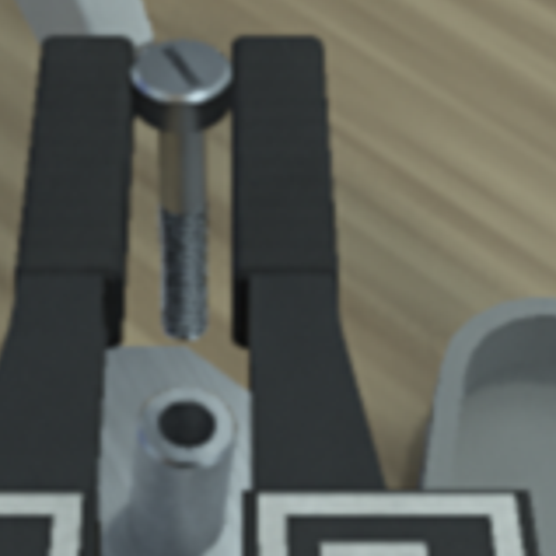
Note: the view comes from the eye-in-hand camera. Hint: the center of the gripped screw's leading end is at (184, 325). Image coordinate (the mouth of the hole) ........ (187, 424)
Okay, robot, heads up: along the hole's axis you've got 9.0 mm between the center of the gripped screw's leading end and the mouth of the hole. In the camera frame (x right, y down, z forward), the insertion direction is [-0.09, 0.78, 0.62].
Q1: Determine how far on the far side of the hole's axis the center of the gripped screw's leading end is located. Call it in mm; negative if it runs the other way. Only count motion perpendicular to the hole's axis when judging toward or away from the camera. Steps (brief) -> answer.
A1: Tip at (184, 325), hole at (187, 424)
Gap along the axis ≈ 9.0 mm
Pushed straight in, it lands at (177, 394)
Its miss has a component of 28.1 px away from the camera
Scale that way ≈ 9.44 px/mm
Offset = 28.1 / 9.44 = 3.0 mm
=> 3.0
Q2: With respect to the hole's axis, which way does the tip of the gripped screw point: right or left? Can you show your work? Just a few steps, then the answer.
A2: Tip at (184, 325)
20 mm back along its center line: (182, 141)
If it were straight, that would be at (204, 155)
The difference has a component of 23.4 px left
At about 12.88 px/mm, that's 23.4 / 12.88 = 1.8 mm
Its back end leans asin(1.8 / 20) = 5° that way, so its tip points right
=> Right
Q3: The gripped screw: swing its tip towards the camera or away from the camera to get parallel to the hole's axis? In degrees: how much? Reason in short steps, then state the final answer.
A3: Tip at (184, 325)
20 mm back along its center line: (182, 141)
If it were straight, that would be at (204, 155)
The difference has a component of 12.9 px away from the camera
At about 9.13 px/mm, that's 12.9 / 9.13 = 1.4 mm
Its back end leans asin(1.4 / 20) = 4° that way, so its tip points towards the camera
=> 4 degrees away
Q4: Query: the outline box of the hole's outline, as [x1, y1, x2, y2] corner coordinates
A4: [157, 399, 217, 448]
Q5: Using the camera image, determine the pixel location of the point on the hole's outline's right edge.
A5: (216, 427)
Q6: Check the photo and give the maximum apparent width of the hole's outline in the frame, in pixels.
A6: 60
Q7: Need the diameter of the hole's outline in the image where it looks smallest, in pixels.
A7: 48
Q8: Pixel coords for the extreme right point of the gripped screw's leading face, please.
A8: (208, 326)
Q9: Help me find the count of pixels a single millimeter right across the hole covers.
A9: 11.8
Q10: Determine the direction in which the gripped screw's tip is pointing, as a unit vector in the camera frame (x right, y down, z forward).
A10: [0.00, 0.83, 0.56]
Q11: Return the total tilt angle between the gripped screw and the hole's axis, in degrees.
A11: 7
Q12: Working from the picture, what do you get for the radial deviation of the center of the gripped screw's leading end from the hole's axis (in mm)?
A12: 3.2
